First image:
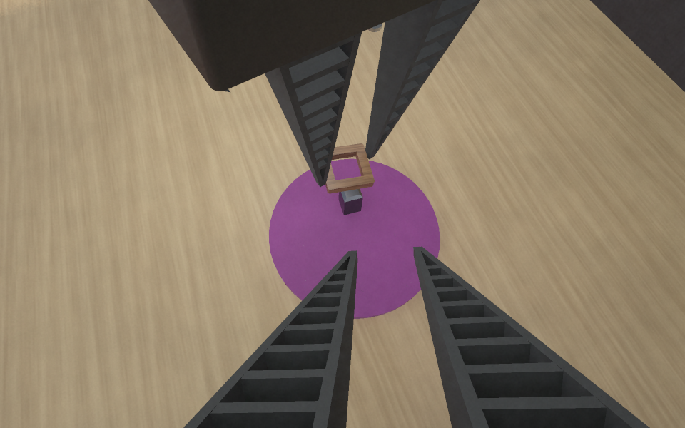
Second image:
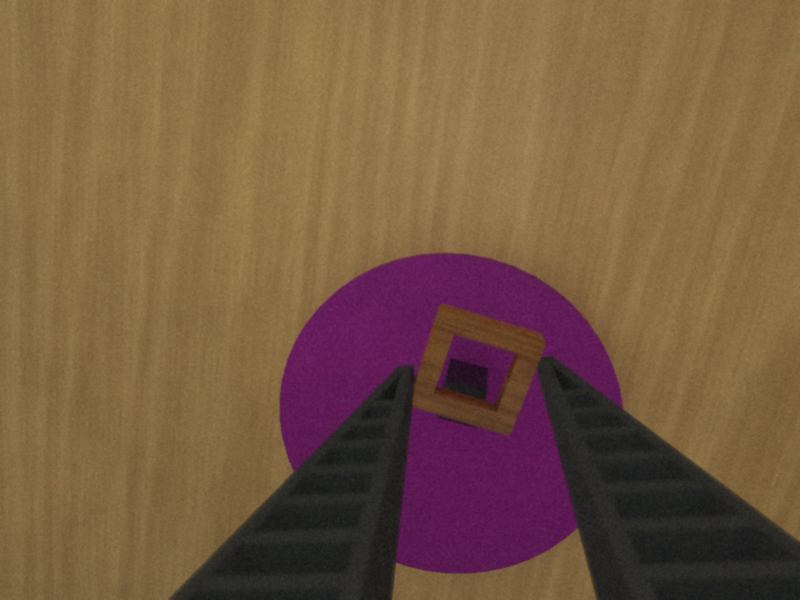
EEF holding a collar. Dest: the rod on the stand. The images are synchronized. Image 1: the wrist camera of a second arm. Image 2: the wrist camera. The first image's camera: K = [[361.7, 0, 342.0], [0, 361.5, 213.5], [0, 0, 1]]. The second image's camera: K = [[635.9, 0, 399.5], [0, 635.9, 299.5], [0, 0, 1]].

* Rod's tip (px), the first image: (351, 190)
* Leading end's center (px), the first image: (345, 170)
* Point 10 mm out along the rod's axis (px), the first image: (351, 182)
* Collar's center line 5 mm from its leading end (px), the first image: (346, 166)
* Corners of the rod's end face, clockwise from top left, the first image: (342, 186), (355, 182), (359, 194), (346, 197)
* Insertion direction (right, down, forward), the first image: [-0.02, 0.43, 0.90]
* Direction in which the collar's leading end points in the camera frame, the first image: [-0.09, 0.41, 0.91]
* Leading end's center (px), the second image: (475, 366)
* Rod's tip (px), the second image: (461, 406)
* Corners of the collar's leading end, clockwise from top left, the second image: (439, 302), (544, 334), (508, 427), (408, 396)
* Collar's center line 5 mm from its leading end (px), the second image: (475, 373)
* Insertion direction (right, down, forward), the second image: [0.14, -0.24, 0.96]
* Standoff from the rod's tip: 2 mm
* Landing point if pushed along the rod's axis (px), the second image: (475, 363)
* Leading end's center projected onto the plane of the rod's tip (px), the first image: (345, 172)
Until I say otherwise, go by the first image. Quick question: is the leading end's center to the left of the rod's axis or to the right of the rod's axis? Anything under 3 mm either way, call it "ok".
Left
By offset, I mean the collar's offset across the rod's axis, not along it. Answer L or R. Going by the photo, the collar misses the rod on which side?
L
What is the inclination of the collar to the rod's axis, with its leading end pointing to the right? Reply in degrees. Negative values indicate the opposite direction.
-4
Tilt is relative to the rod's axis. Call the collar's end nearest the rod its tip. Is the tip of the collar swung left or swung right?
It's swung left.
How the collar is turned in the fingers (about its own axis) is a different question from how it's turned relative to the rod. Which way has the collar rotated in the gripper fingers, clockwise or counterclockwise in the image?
Clockwise
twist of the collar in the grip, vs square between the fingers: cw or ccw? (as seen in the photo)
cw
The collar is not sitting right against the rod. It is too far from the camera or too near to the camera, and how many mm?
Too far from the camera, by 13 mm.
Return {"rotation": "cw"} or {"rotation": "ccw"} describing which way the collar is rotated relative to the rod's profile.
{"rotation": "cw"}
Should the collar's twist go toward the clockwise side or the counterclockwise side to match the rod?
counterclockwise
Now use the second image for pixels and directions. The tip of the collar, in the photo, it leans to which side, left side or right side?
left
